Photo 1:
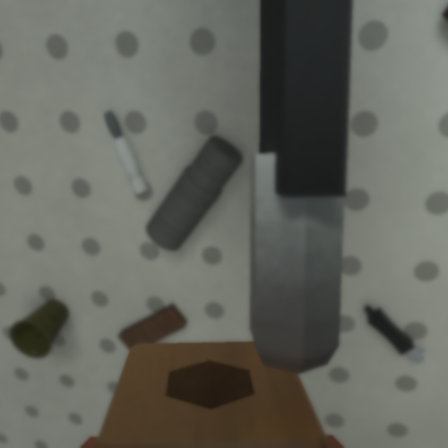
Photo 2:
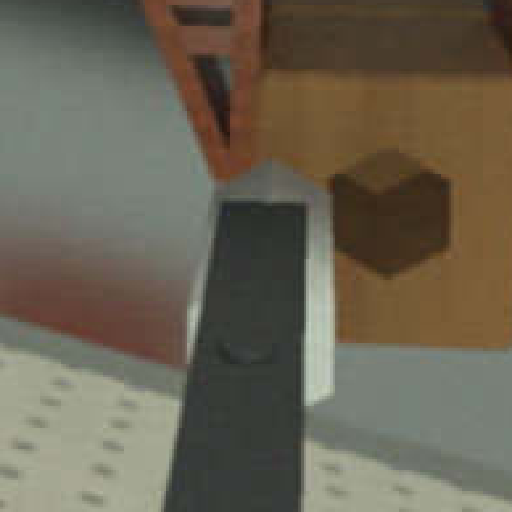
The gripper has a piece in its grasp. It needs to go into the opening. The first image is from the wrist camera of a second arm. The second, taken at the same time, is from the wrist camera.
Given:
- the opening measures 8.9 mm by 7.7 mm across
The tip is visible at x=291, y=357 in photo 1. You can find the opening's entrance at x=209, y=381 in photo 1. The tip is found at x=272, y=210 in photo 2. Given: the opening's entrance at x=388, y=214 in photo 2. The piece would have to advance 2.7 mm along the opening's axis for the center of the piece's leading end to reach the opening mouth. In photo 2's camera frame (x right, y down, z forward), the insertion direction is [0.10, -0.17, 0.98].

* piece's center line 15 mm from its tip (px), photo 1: x=295, y=187
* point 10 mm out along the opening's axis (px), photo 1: x=208, y=275
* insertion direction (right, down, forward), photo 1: [0.01, 0.99, 0.15]
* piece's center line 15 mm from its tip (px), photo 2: x=262, y=324
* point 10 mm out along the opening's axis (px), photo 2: x=397, y=284
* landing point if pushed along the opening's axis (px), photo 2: x=274, y=194
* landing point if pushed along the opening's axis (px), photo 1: x=291, y=385

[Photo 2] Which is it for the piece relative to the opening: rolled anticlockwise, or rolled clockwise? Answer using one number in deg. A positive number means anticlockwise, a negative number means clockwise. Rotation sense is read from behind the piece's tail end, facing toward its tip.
0

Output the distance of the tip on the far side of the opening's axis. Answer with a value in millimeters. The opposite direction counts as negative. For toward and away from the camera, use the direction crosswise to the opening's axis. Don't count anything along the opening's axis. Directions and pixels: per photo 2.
-1.4

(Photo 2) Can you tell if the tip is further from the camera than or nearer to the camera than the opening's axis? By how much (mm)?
1.4 mm nearer

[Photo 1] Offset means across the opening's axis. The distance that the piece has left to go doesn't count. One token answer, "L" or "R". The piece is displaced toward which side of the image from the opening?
R

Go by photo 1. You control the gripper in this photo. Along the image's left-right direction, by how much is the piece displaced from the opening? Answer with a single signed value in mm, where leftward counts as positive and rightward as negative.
-7.3 mm
